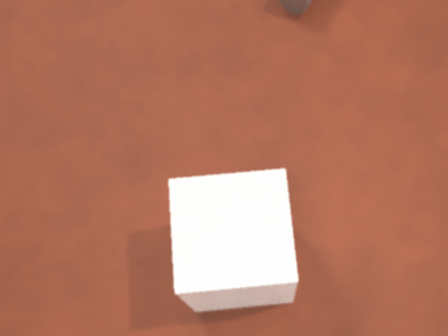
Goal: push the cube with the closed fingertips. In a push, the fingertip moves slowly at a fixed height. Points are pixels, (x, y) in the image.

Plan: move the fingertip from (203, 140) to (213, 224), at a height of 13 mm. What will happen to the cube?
It slides, and turns counterclockwise by about 35° (seen from above).

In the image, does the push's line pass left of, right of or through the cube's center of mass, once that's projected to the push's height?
Left of it

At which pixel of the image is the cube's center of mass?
(236, 246)

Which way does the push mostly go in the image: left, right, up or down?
down
